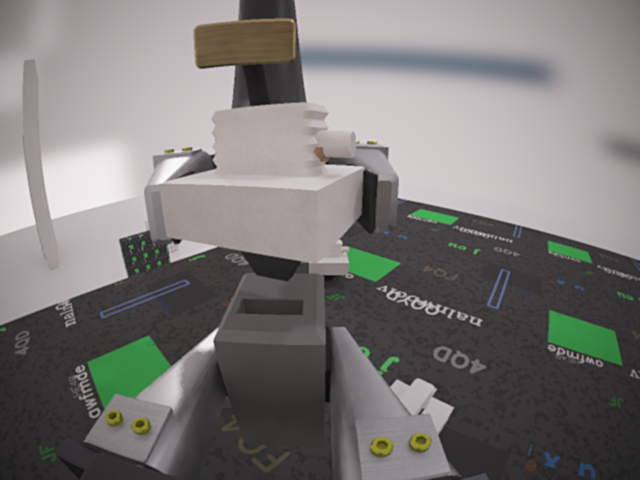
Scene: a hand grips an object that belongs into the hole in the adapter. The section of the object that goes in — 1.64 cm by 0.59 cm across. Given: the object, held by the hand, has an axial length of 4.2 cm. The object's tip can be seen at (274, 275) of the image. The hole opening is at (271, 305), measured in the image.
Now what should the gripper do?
Twist the object 20.7° counterclockwise, as seen from its back end. Shift the object 1.7 mm left and 3.8 mm to the far side. Then slide it straight in.
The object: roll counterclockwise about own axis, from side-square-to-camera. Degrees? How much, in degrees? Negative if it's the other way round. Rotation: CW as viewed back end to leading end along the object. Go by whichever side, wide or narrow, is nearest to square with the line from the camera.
-30.5
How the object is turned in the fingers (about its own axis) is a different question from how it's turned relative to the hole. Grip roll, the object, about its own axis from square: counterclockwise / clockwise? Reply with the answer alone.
clockwise
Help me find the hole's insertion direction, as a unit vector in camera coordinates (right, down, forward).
[0.00, 0.93, 0.36]
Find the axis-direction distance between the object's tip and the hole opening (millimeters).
11.9 mm
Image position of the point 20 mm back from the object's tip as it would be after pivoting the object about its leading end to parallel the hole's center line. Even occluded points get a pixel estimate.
(270, 201)
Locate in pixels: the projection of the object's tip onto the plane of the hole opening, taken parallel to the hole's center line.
(277, 312)
